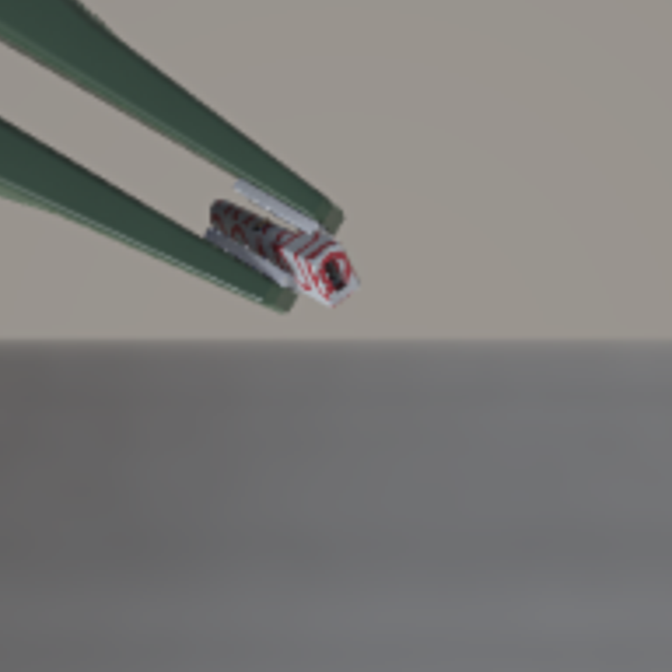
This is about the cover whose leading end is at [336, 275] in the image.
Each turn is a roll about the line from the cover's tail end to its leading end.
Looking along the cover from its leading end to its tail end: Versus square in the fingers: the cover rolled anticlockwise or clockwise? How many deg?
Clockwise, 27°
